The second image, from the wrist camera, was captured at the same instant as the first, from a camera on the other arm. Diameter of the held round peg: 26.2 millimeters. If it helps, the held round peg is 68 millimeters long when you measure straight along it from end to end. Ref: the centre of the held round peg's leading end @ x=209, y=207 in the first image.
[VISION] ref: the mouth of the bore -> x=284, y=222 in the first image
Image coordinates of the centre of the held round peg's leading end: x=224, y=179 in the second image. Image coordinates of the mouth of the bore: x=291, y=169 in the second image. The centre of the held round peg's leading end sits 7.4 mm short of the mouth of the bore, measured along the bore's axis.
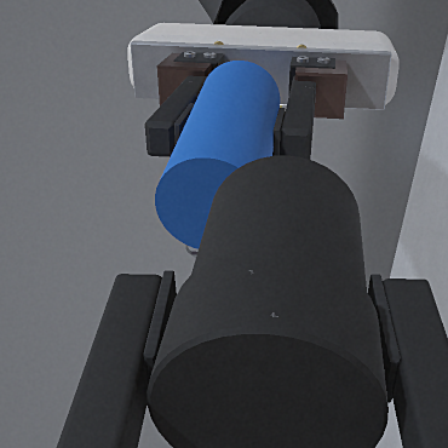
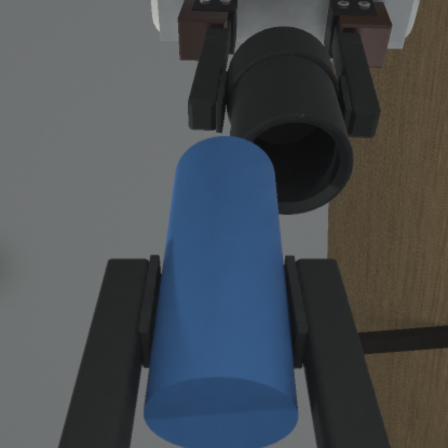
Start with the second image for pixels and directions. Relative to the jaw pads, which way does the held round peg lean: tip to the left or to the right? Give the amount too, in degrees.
right, 1 deg
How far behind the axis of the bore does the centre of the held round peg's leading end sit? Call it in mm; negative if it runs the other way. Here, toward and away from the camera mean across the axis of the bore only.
-3.8
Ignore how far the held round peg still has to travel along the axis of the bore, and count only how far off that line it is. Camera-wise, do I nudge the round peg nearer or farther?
farther
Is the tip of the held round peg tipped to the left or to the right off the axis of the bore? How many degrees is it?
0 deg
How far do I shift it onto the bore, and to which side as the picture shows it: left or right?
18.1 mm to the right
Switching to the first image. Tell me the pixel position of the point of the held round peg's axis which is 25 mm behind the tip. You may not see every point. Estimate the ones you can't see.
x=223, y=159
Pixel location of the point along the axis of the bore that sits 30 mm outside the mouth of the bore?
x=290, y=160
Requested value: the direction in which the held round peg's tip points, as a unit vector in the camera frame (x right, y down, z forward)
[-0.08, 0.59, -0.80]
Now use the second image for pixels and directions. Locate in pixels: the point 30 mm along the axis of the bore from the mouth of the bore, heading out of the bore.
x=302, y=244
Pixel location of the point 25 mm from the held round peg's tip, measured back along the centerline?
x=223, y=245
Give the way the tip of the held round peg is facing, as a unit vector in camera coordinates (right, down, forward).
[0.02, -0.70, 0.71]
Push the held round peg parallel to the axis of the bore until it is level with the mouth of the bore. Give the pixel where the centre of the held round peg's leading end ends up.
x=224, y=162
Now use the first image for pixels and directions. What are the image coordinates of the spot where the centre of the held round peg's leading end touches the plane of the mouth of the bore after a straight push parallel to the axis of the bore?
x=203, y=224
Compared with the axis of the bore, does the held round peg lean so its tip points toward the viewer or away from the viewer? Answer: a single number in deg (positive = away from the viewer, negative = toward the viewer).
0
